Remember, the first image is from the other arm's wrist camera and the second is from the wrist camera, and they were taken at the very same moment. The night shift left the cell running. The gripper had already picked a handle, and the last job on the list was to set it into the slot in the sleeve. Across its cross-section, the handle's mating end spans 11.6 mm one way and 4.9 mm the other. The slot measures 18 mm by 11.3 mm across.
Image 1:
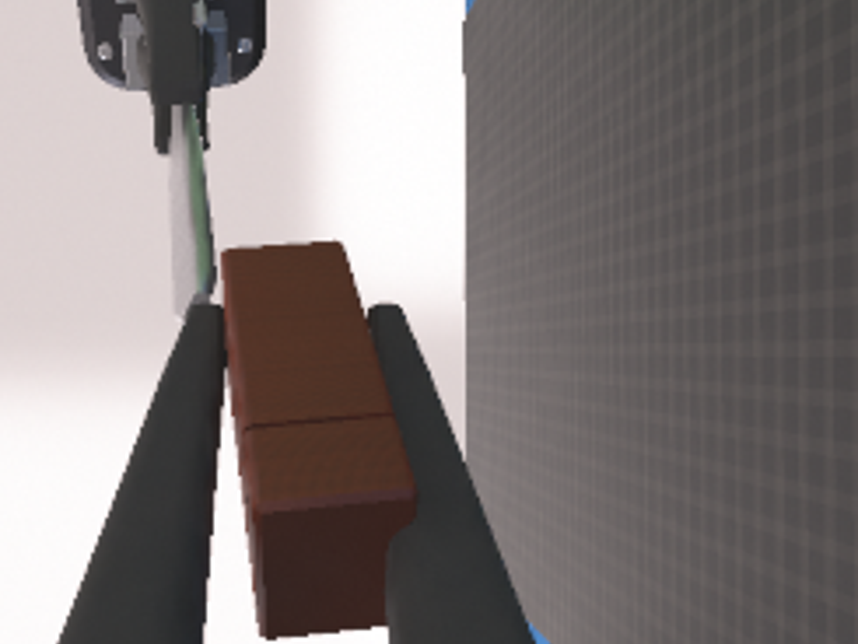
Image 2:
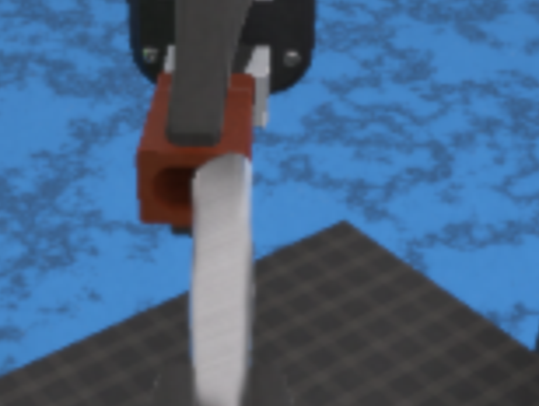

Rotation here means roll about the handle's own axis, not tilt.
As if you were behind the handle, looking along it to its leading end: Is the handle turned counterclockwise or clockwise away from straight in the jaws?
Counterclockwise

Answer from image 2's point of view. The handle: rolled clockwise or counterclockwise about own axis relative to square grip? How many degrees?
Counterclockwise, 24 deg

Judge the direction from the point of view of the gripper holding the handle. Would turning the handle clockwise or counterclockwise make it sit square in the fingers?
Clockwise
